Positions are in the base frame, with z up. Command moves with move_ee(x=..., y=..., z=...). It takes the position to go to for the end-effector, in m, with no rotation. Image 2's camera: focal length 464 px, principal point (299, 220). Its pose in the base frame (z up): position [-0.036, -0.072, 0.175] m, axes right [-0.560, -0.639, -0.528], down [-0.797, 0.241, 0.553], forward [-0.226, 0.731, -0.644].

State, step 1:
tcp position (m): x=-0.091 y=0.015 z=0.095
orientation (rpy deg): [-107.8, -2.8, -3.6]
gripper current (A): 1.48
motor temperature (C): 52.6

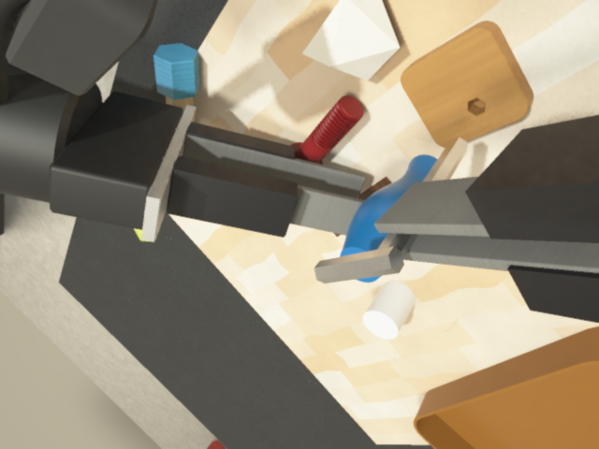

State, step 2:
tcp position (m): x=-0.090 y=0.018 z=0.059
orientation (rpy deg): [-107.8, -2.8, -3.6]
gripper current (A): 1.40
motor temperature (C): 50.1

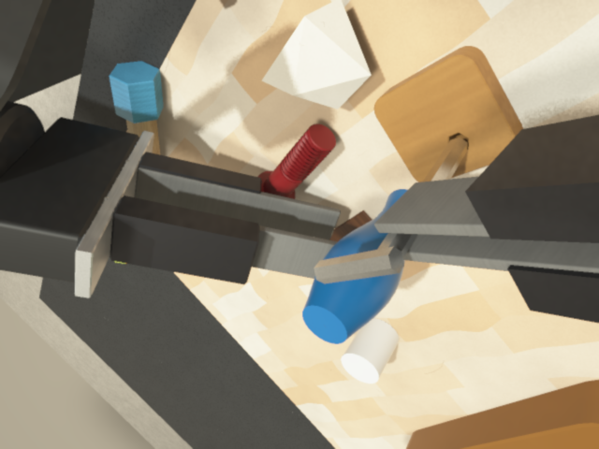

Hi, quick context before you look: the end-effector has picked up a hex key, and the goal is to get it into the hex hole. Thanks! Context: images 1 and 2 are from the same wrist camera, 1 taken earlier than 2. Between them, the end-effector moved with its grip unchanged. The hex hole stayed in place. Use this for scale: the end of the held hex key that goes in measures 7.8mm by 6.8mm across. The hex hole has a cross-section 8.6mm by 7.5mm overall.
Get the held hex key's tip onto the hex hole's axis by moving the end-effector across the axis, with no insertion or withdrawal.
move_ee(x=-0.090, y=0.019, z=0.059)

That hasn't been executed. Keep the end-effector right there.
move_ee(x=-0.090, y=0.018, z=0.059)

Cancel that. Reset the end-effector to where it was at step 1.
move_ee(x=-0.091, y=0.015, z=0.095)

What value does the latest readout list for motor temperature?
50.1 C
